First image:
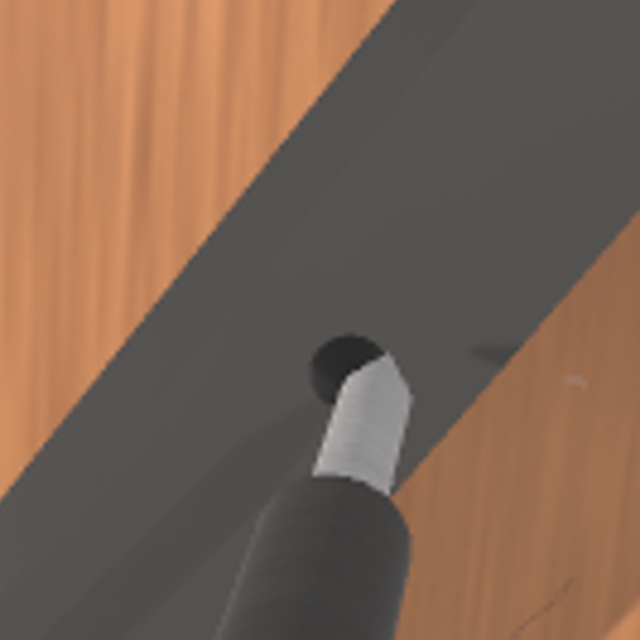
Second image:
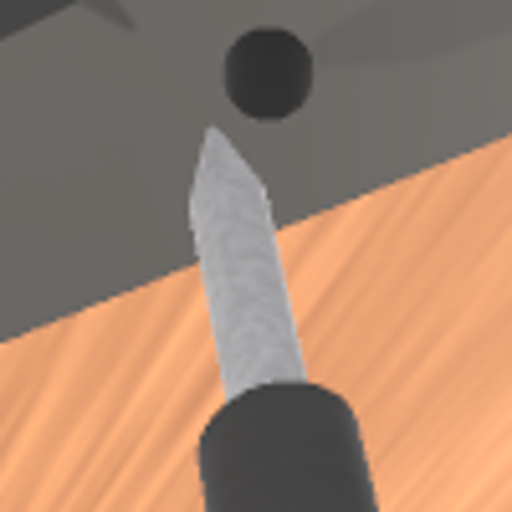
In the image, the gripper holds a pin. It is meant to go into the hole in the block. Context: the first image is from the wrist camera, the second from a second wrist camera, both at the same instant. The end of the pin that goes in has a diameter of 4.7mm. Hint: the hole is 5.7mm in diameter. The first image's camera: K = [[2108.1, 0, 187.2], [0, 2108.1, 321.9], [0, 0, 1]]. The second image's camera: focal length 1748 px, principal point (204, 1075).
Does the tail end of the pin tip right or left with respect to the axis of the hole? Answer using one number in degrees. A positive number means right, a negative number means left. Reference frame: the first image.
-11

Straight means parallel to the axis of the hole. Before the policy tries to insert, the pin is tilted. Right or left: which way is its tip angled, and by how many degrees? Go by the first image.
Right, 11 degrees

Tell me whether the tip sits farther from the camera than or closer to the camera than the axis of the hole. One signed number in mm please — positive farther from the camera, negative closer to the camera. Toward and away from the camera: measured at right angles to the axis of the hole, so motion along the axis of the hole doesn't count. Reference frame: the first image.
-2

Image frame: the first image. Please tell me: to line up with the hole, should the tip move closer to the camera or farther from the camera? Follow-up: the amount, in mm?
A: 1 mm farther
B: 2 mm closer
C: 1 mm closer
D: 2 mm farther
D

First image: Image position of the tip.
(387, 359)

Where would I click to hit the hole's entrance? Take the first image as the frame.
(349, 372)

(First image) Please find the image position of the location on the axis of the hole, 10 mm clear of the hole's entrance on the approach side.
(360, 430)

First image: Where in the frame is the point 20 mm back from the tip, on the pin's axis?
(350, 486)

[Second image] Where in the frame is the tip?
(213, 131)

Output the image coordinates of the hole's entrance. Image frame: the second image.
(268, 74)

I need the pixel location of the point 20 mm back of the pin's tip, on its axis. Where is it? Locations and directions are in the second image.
(258, 352)

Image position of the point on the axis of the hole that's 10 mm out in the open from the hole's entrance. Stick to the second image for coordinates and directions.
(262, 164)

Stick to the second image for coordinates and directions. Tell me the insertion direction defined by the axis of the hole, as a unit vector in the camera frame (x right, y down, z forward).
[0.05, -0.84, 0.54]

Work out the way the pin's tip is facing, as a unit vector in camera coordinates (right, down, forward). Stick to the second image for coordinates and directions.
[-0.13, -0.87, 0.47]

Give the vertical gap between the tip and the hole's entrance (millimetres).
4

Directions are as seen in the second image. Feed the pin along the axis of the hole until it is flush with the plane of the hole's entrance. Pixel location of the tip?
(216, 95)

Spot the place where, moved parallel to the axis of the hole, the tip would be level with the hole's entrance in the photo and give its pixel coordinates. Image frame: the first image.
(381, 336)

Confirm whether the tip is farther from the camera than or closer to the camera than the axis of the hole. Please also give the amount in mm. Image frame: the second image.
2 mm farther

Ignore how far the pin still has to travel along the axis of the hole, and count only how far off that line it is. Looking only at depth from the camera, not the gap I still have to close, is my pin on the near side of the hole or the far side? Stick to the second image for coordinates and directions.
It's on the far side.

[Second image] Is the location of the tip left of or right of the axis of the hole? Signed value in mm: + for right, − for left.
-3

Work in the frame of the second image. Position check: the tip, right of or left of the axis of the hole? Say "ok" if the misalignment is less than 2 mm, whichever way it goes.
Left
